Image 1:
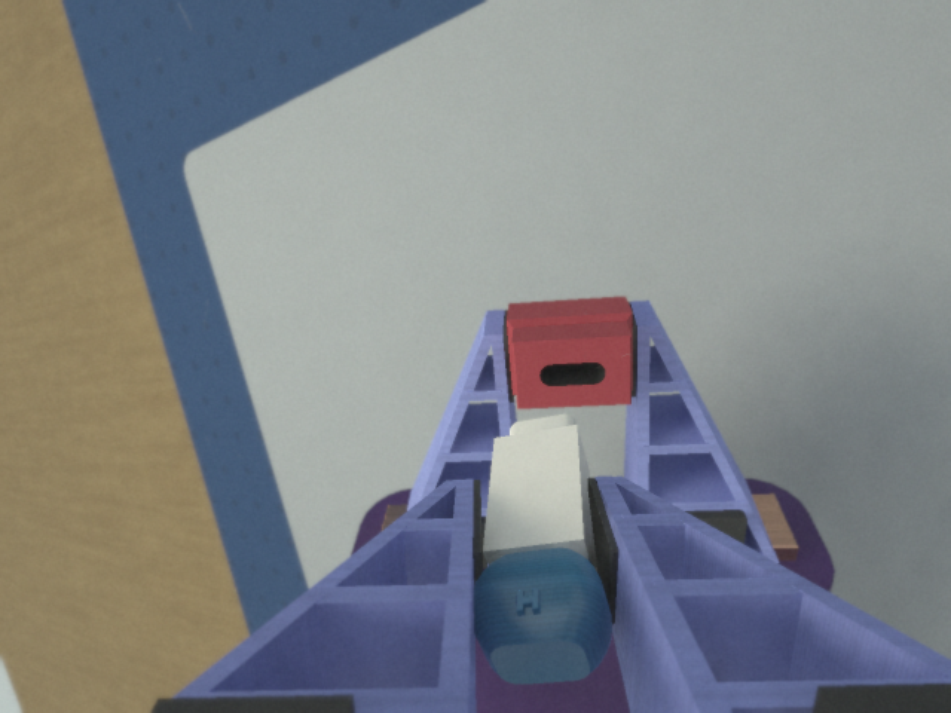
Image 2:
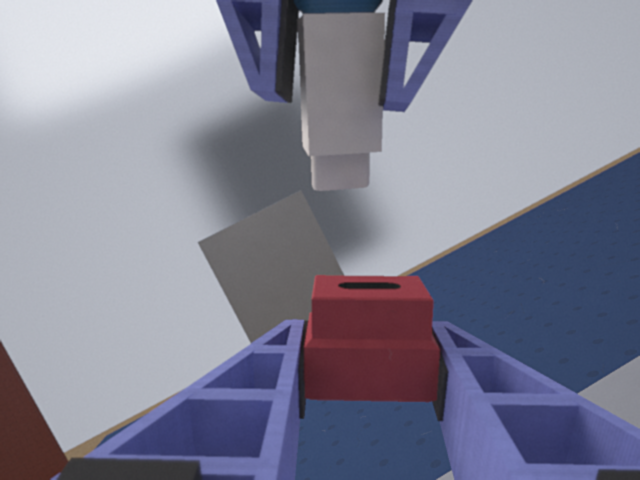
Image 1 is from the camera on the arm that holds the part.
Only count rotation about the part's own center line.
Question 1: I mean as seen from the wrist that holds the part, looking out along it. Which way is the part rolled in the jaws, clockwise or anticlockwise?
anticlockwise
